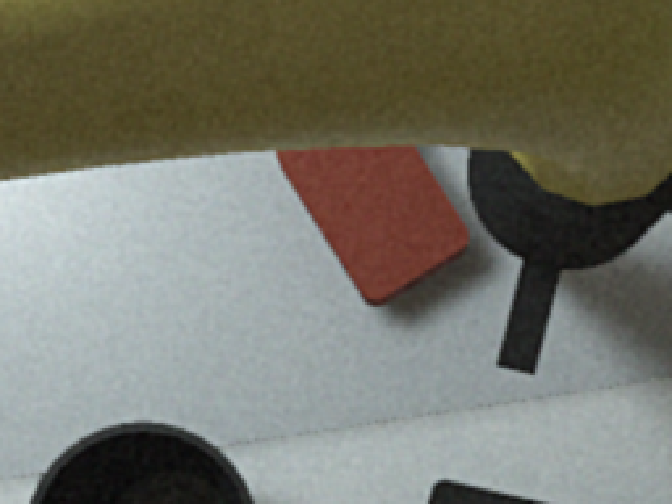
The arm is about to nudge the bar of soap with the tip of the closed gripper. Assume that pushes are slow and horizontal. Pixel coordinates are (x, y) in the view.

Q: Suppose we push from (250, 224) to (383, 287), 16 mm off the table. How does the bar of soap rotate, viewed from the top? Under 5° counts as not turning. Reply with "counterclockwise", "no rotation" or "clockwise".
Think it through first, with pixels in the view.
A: In the view, it goes mostly right.
The center of mass is at (372, 198).
The push's line passes below the center of mass.
Pushing right, below the center of mass, turns it counterclockwise.
Answer: counterclockwise
